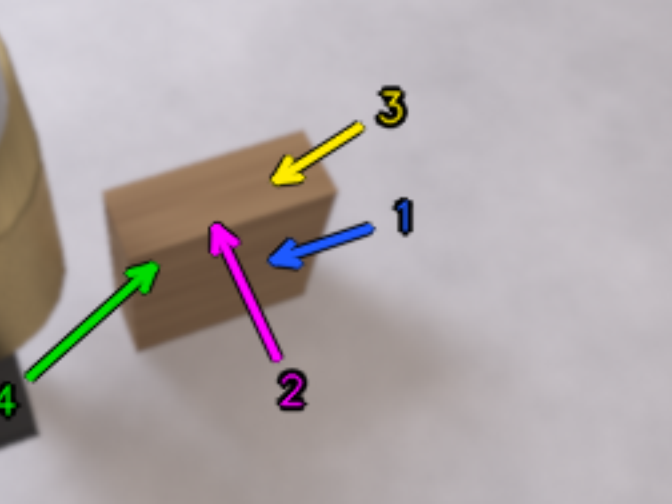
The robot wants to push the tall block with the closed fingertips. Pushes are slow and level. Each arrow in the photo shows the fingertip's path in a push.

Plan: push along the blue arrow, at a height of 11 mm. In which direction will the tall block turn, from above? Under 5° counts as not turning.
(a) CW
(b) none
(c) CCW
b
